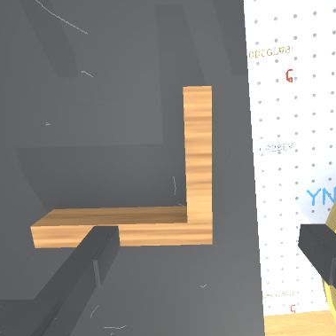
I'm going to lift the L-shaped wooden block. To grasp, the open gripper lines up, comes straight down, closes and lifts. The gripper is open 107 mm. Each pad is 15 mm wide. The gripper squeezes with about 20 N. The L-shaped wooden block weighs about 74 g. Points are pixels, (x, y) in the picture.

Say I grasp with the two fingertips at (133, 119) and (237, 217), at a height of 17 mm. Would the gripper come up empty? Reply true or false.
false
